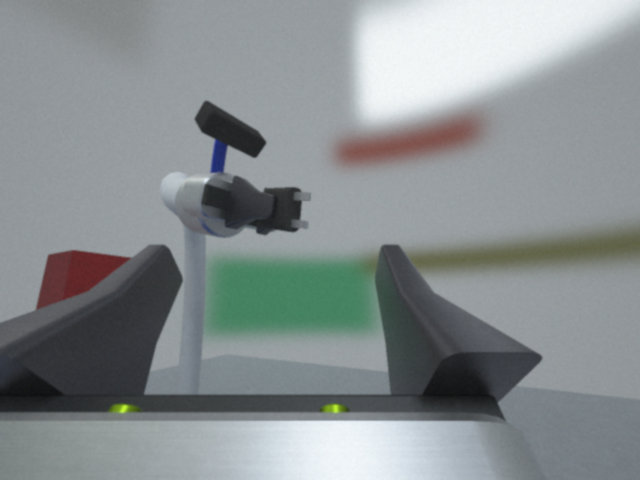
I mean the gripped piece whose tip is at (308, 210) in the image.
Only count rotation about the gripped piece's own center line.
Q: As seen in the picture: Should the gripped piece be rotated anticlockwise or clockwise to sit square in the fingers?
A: Clockwise
